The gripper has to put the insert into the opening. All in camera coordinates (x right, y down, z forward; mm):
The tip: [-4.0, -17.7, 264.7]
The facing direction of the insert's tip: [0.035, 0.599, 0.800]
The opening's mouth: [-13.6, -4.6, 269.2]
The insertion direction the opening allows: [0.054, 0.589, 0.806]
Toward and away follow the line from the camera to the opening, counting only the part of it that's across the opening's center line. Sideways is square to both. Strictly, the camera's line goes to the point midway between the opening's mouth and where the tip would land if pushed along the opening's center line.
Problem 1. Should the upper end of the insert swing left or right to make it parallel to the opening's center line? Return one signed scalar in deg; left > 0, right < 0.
1
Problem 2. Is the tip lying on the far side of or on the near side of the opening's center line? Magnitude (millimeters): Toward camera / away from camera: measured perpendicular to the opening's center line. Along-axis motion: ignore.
6.6 mm to the far side
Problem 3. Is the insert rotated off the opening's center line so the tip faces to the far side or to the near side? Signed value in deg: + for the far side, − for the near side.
-1
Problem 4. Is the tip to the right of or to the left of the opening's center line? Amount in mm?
11.1 mm right
